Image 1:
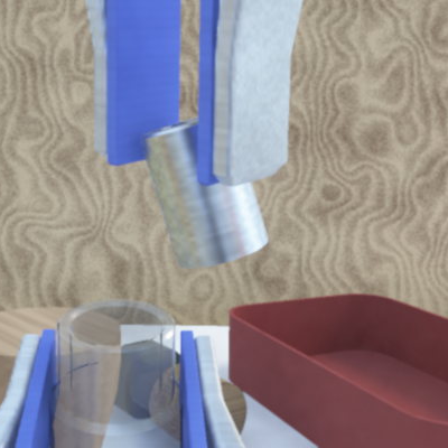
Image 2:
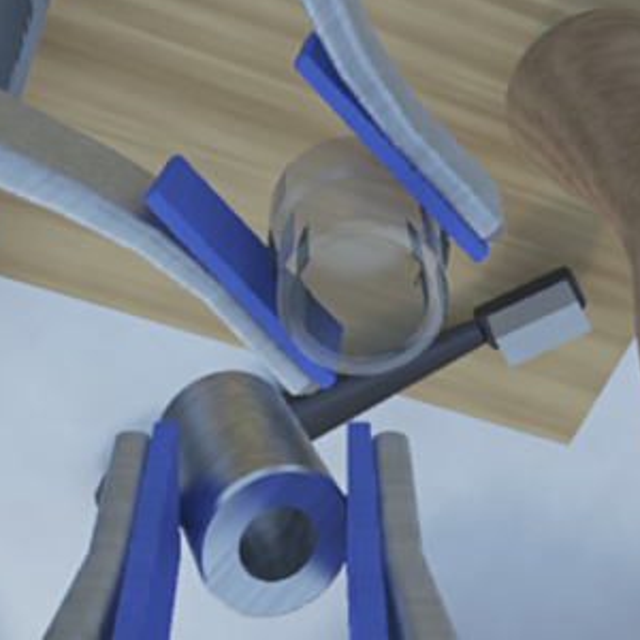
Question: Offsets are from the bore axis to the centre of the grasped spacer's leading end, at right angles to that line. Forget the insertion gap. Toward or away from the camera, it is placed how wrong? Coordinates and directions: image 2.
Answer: Too far away from the camera
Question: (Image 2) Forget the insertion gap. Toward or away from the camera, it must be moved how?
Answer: Toward the camera
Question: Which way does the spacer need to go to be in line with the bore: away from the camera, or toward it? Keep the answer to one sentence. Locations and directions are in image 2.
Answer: It needs to go toward the camera.
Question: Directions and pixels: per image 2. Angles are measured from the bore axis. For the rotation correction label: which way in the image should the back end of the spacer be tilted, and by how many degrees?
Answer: Left, 17°
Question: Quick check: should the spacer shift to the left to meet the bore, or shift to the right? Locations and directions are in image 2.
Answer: It should shift to the right.
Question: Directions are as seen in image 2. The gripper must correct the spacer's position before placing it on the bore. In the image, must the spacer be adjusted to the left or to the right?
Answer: To the right
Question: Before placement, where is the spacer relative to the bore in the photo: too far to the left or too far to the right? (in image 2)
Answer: It's too far to the left.
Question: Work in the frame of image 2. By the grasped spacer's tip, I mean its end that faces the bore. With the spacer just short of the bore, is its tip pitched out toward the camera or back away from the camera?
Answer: Back away from the camera
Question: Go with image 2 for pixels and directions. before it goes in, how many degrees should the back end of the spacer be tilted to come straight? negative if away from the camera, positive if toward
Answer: -7°
